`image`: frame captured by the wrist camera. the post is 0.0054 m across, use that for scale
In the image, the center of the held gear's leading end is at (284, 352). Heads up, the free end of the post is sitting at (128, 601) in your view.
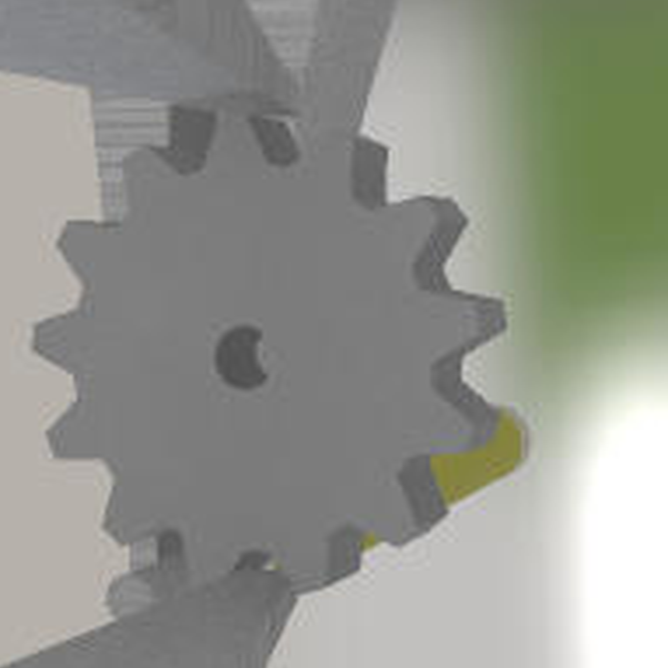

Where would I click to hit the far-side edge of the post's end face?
(109, 606)

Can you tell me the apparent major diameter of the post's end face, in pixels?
45 px

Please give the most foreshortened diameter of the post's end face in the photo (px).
40 px

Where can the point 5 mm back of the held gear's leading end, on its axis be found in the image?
(265, 355)

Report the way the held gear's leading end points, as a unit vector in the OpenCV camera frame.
[0.35, -0.01, 0.94]

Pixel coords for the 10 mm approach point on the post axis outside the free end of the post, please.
(84, 620)

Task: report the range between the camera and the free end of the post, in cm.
17.6 cm

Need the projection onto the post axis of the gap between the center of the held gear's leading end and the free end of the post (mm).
5 mm

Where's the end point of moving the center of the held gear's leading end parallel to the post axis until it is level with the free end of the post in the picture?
(301, 349)

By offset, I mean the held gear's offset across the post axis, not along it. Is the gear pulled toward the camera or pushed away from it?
pulled

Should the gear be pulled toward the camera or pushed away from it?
pushed

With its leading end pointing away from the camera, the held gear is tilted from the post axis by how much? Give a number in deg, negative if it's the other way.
-1

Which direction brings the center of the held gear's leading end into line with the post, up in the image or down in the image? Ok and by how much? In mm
Down, 18 mm

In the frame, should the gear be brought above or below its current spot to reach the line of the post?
Below
